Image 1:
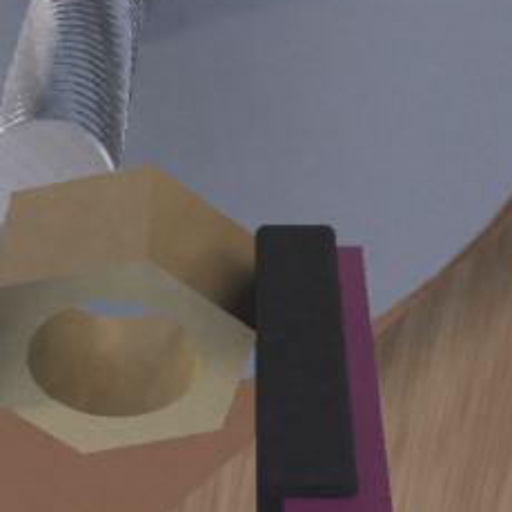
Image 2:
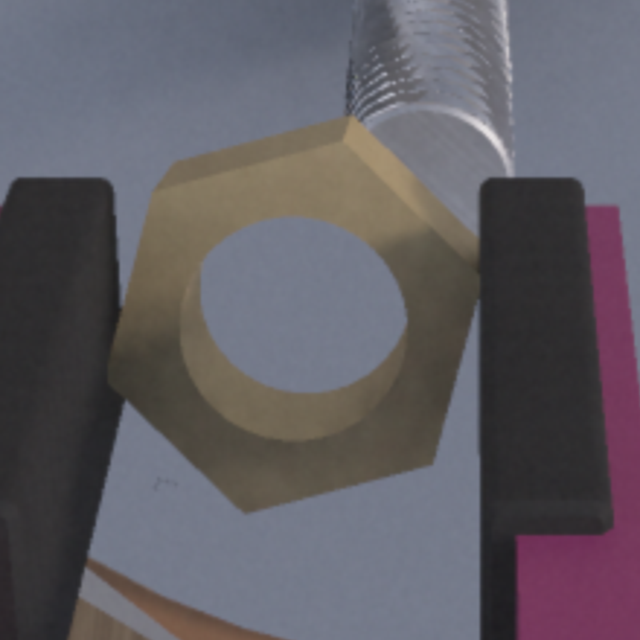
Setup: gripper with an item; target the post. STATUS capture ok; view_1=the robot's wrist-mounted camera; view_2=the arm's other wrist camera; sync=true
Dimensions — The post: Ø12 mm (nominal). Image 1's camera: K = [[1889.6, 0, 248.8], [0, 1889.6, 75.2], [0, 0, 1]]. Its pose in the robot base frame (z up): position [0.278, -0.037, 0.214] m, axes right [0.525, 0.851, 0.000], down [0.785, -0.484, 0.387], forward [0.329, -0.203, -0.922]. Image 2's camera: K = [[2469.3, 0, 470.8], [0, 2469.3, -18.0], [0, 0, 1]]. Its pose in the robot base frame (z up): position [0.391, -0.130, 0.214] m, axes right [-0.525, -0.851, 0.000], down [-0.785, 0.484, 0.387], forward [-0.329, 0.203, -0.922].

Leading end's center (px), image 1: [120, 262]
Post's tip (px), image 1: [48, 184]
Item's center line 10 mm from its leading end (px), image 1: [113, 358]
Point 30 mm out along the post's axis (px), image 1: [6, 372]
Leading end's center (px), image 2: [306, 289]
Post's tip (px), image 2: [425, 185]
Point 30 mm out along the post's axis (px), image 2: [415, 440]
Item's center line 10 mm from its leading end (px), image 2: [293, 328]
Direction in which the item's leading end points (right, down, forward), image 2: [0.00, -0.10, 1.00]
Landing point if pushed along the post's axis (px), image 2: [318, 184]
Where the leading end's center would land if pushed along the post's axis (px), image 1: [130, 184]
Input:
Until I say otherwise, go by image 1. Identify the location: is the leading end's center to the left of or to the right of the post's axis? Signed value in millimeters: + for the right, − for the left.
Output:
6.9
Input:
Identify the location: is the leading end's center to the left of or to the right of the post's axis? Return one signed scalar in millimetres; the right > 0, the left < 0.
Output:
6.9
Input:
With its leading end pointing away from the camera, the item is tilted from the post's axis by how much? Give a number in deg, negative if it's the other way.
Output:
-17
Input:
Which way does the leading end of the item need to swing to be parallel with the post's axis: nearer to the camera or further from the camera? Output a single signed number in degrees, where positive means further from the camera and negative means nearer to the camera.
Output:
17
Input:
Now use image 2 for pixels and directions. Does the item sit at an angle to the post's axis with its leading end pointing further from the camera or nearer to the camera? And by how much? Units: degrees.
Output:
17 degrees further
